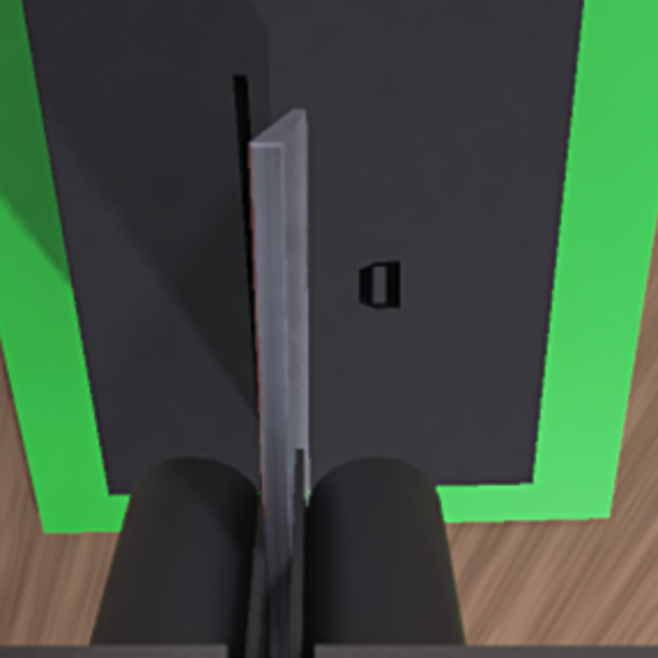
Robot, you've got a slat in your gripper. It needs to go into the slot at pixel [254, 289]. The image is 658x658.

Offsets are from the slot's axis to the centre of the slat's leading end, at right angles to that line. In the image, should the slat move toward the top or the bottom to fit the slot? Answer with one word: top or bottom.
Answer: top
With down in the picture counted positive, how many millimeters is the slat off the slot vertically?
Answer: 4 mm
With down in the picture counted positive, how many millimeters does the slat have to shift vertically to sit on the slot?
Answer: -4 mm
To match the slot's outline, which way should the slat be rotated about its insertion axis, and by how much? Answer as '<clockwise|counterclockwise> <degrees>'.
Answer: counterclockwise 2
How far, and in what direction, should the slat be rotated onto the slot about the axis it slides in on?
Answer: 2 degrees counterclockwise
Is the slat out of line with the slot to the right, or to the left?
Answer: right
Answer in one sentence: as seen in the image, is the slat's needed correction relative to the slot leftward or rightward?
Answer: Its needed correction is leftward.
